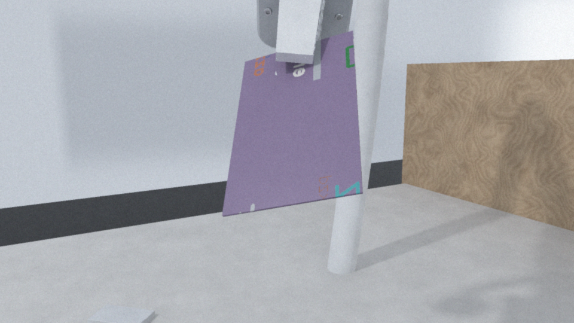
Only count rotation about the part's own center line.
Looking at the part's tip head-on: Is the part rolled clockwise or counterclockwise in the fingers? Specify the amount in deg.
Counterclockwise, 24°
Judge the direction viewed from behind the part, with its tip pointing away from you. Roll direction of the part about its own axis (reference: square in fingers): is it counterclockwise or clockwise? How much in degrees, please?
Clockwise, 24°
